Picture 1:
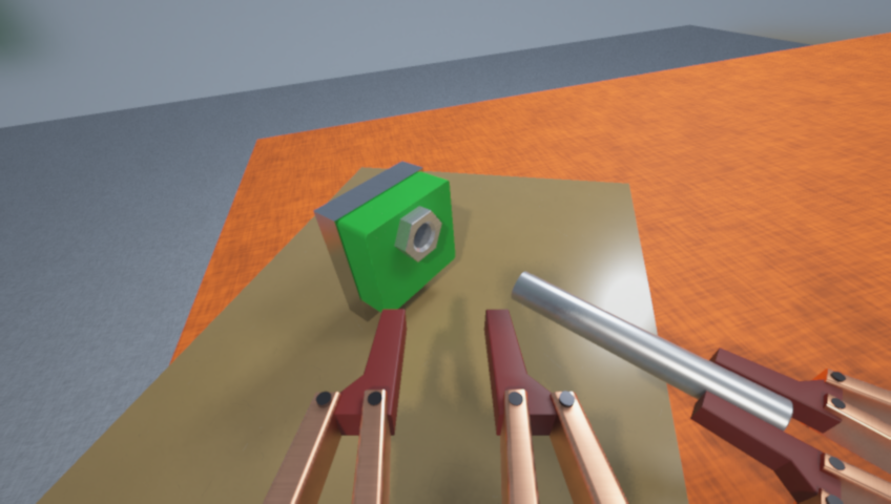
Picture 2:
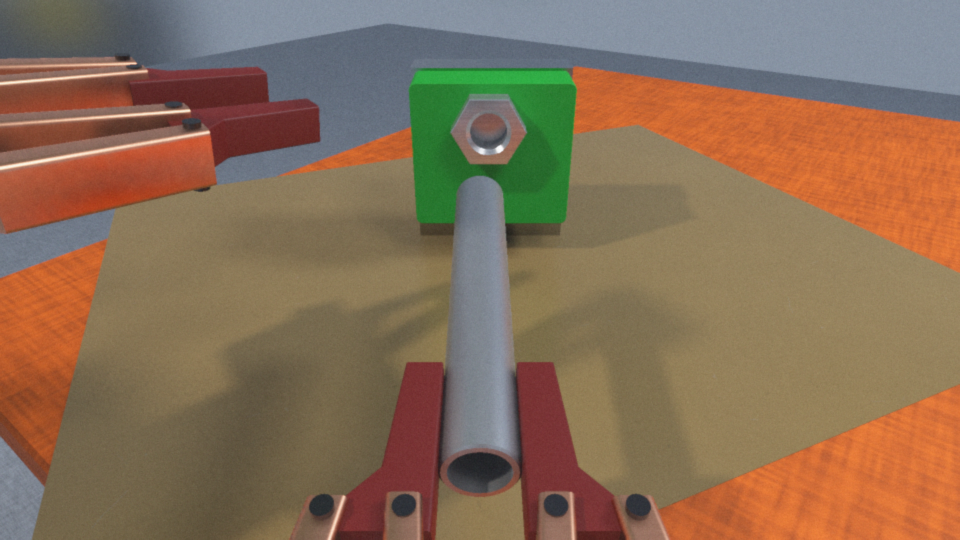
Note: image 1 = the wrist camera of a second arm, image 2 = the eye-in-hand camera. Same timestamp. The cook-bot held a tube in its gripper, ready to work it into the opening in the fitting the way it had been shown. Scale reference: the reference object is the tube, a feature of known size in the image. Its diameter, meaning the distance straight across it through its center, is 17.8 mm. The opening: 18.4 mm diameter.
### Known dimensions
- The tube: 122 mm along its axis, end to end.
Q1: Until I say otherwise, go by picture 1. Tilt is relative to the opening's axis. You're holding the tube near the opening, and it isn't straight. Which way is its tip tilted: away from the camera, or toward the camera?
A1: toward

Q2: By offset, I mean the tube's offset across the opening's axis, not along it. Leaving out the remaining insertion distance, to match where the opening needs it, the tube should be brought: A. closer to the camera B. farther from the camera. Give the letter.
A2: B

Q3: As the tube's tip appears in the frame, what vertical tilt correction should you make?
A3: Tip tilted down

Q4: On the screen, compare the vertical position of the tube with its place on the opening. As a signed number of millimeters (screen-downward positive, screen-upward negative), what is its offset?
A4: +3.4 mm
